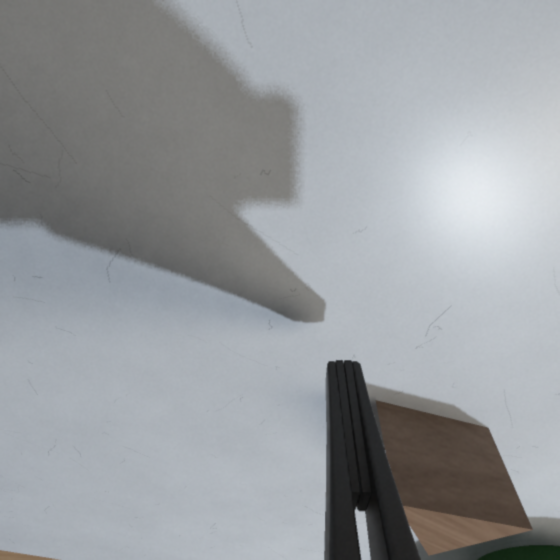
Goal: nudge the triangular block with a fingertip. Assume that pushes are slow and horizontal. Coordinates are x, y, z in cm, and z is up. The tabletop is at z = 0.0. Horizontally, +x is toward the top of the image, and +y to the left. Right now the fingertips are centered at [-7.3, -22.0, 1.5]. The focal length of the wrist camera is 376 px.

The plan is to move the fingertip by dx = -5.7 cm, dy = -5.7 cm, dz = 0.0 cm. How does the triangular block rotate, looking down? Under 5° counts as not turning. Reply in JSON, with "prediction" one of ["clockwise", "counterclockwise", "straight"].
{"prediction": "clockwise"}

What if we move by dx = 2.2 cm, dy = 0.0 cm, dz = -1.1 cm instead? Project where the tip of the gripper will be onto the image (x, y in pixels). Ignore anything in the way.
[346, 284]
